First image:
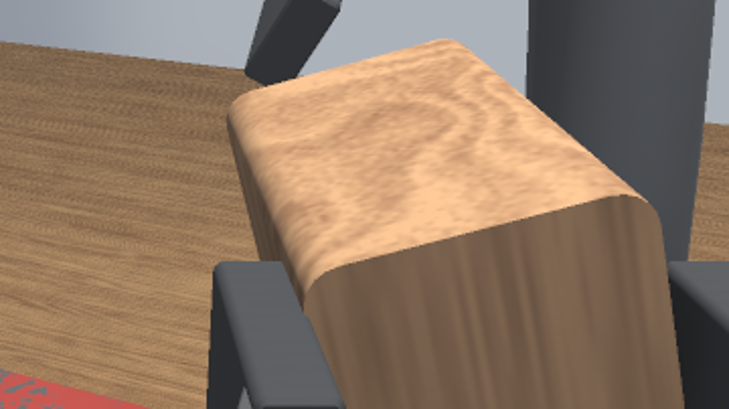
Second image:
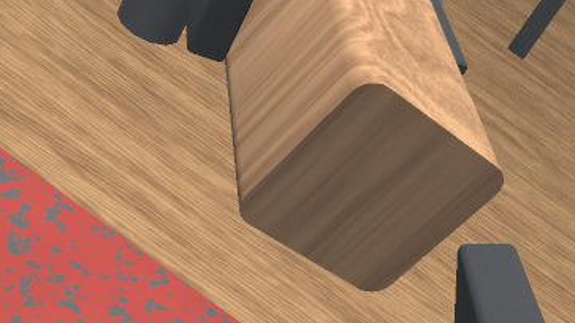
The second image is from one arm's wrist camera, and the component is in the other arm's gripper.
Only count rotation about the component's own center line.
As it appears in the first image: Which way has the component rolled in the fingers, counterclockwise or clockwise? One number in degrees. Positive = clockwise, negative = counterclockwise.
-16.1

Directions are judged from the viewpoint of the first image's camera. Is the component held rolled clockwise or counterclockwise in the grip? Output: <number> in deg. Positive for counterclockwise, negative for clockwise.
+16.1

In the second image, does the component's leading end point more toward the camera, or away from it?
Toward

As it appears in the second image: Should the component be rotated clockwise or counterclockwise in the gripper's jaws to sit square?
Counterclockwise
